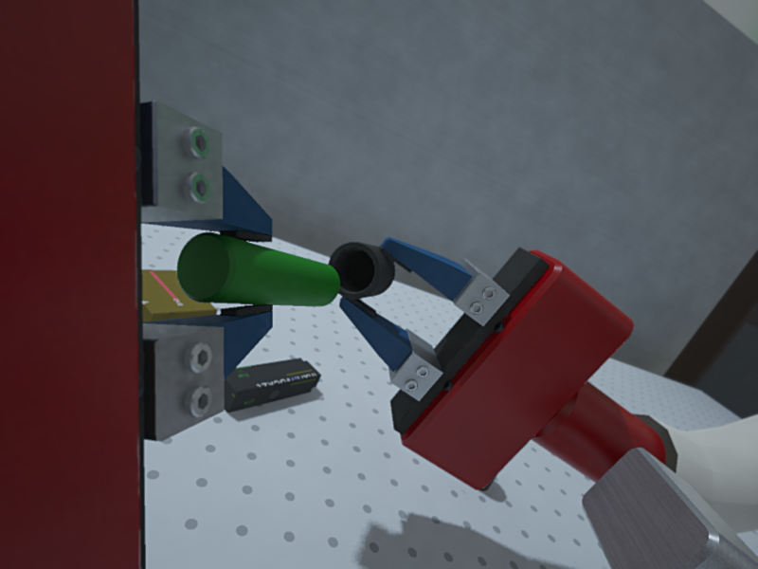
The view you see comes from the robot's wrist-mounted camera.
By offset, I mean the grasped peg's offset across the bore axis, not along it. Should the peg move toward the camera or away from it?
toward
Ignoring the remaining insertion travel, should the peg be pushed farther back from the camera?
No.
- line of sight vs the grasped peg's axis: 26 deg
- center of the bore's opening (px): (353, 270)
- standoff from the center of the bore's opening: 11.5 mm
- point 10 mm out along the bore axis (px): (344, 270)
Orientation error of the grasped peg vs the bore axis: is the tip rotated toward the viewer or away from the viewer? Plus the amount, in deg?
0 deg
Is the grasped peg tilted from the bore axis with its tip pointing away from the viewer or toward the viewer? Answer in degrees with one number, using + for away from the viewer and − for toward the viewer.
0
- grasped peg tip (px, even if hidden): (320, 284)
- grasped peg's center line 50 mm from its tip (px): (242, 272)
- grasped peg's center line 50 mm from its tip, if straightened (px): (242, 289)
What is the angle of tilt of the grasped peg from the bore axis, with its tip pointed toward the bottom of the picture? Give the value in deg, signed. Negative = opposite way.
5
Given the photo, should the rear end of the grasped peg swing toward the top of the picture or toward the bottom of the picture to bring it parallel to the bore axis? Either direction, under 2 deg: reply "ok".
down
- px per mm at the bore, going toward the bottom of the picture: 2.4
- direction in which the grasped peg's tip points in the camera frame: [0.30, 0.07, 0.95]
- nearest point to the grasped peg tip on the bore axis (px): (342, 270)
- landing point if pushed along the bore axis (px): (332, 284)
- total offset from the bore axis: 10.9 mm
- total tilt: 5 deg
